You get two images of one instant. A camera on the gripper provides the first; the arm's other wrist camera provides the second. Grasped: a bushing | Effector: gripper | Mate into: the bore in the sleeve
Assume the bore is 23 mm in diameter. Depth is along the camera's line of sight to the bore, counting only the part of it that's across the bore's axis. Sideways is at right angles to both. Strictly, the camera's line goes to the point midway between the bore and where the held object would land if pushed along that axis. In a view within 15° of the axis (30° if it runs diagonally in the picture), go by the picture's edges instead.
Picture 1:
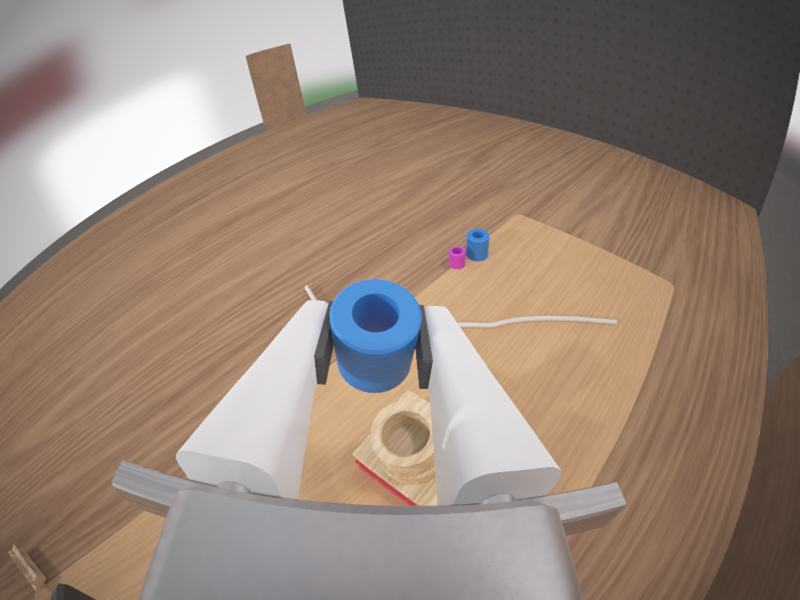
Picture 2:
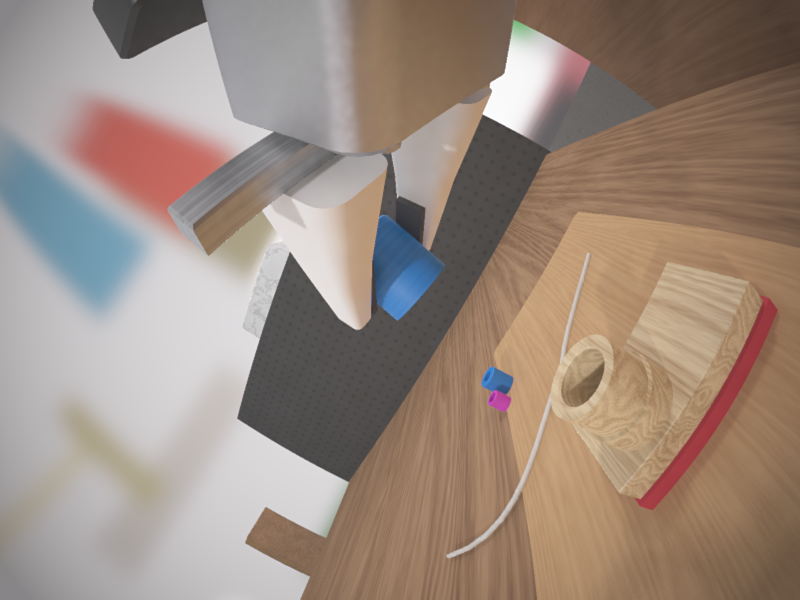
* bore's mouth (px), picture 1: x=405, y=432
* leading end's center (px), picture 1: x=374, y=358
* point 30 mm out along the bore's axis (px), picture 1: x=394, y=406
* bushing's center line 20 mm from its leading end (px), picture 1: x=375, y=321
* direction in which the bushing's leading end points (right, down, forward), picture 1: [-0.06, 0.62, 0.78]
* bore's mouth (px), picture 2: x=580, y=376
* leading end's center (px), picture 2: x=420, y=292
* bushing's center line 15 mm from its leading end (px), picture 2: x=383, y=260
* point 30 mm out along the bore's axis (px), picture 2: x=516, y=342
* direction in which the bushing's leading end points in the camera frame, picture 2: [0.76, 0.65, 0.01]
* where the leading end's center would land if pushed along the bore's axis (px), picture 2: x=580, y=376
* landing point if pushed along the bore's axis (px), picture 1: x=405, y=432

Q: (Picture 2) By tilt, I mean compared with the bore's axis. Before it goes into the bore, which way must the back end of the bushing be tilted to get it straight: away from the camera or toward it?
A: The back end must be tilted 3° toward the camera.

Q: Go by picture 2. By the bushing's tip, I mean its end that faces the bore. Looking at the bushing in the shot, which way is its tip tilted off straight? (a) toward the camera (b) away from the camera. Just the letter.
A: a

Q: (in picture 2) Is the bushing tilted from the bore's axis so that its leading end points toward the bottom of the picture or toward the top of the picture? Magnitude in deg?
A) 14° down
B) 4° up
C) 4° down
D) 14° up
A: A

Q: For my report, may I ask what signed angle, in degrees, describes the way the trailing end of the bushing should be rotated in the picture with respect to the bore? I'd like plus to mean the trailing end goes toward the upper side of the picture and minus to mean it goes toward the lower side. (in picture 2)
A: -14°
